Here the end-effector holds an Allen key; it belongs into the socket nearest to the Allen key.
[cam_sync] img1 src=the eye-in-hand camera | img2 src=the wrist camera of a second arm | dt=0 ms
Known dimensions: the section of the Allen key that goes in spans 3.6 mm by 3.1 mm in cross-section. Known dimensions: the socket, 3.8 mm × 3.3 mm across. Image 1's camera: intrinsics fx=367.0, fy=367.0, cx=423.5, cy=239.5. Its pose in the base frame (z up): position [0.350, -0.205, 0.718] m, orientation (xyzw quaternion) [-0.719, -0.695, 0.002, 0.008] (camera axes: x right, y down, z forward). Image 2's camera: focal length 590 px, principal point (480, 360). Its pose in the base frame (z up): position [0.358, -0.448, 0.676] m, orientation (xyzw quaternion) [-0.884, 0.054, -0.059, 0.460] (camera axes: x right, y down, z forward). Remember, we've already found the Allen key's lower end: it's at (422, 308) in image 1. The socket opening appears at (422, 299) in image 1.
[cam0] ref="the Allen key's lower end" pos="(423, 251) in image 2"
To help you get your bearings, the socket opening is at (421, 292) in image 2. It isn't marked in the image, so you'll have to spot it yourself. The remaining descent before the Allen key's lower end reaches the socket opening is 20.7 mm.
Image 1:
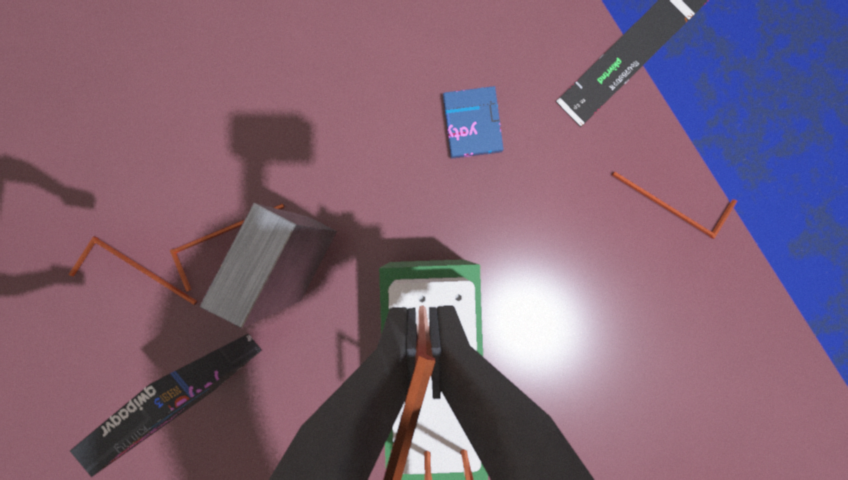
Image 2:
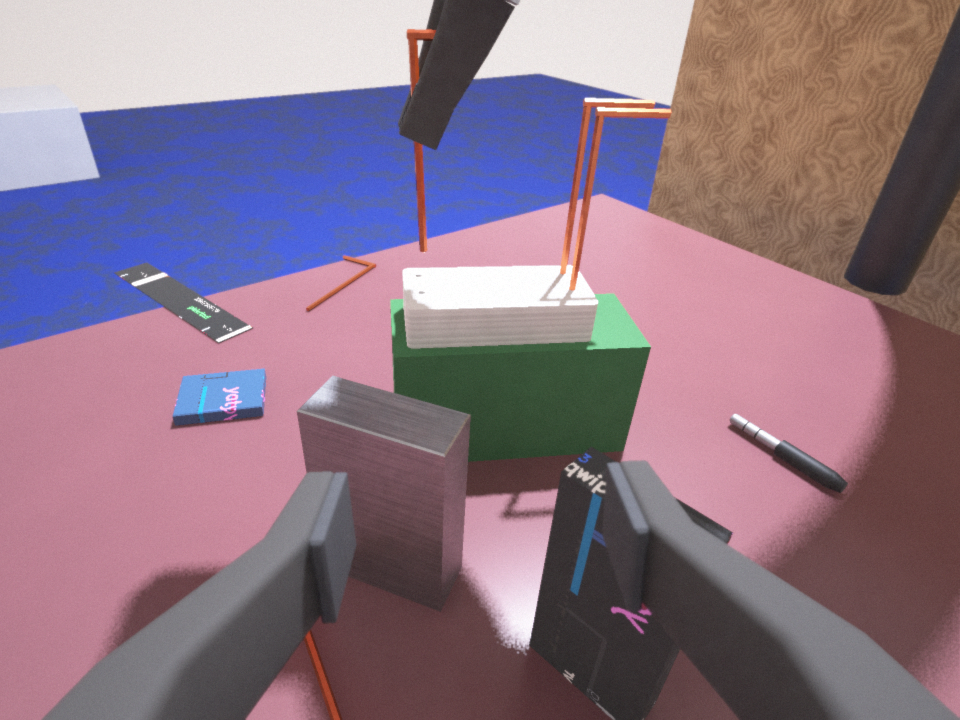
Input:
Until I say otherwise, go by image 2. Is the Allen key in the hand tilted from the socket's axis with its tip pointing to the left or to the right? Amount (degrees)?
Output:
3° right
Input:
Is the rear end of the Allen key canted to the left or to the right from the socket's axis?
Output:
left
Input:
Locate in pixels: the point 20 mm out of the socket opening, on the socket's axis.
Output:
(421, 252)
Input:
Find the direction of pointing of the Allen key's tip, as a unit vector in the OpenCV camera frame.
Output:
[-0.01, 0.82, 0.58]
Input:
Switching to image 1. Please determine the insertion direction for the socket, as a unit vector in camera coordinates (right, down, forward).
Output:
[-0.01, 0.01, 1.00]
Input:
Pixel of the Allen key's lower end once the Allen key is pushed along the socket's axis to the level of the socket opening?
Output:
(422, 301)
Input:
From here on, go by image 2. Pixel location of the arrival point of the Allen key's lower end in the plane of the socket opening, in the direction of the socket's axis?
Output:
(423, 292)
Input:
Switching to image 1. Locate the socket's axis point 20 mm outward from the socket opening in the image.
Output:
(422, 306)
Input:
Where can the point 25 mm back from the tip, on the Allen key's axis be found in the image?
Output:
(422, 317)
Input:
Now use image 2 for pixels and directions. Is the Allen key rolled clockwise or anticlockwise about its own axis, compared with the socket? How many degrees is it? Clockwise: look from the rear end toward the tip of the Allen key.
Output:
Unclear from this view: somewhere between 39° clockwise and 8° clockwise. I'd look again from closer, or from another side.
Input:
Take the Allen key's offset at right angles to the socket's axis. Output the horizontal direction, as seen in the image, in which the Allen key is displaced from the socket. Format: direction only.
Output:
right
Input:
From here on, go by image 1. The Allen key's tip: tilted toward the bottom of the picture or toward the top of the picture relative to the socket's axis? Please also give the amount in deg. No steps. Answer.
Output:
3° down
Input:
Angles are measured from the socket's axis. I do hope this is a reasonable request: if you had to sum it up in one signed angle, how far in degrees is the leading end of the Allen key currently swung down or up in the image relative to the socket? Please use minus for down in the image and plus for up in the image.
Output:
-3°
